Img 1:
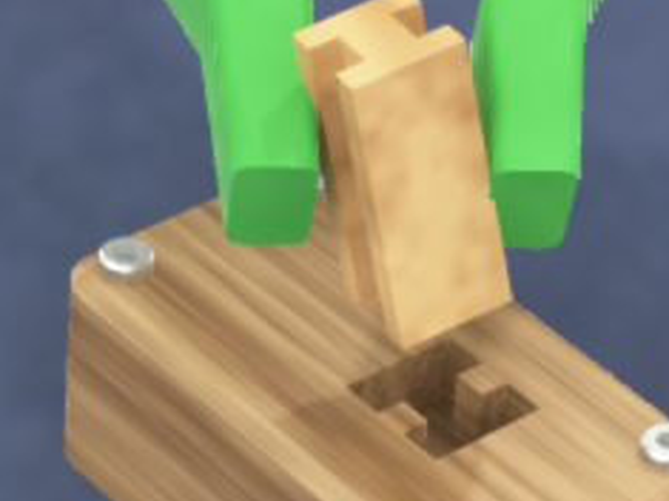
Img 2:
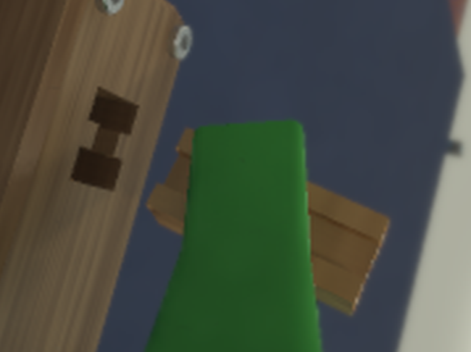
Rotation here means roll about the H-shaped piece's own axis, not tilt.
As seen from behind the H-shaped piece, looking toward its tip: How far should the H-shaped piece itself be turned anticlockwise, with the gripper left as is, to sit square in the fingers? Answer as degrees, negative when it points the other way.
-24
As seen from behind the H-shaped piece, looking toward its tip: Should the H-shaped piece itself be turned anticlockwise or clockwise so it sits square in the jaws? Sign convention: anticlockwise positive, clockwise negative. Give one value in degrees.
-24
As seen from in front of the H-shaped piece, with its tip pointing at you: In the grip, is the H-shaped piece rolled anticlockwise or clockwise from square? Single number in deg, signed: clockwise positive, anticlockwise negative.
24
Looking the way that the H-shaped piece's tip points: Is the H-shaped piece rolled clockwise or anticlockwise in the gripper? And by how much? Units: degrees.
24° anticlockwise
